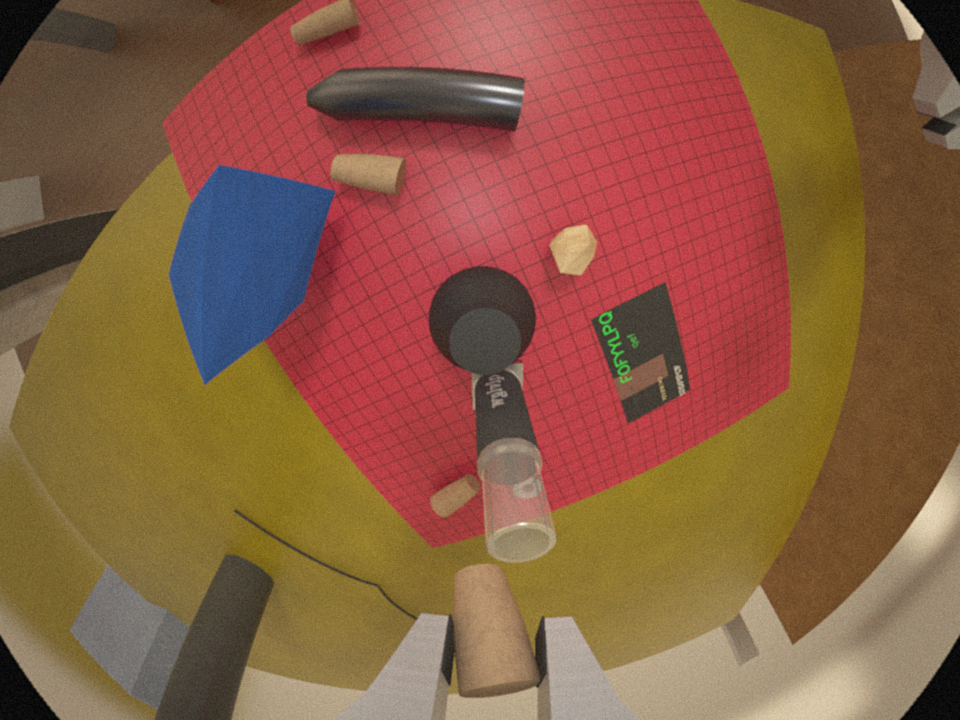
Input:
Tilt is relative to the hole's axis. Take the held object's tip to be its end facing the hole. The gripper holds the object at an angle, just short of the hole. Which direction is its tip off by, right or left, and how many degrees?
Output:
Left, 7 degrees
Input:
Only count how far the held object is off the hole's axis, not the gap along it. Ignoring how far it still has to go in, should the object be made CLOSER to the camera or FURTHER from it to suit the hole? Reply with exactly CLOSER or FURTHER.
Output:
FURTHER
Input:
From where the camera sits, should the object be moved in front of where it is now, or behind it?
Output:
behind
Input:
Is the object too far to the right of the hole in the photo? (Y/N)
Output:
N
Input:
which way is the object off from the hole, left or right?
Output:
left
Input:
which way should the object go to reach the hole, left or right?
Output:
right
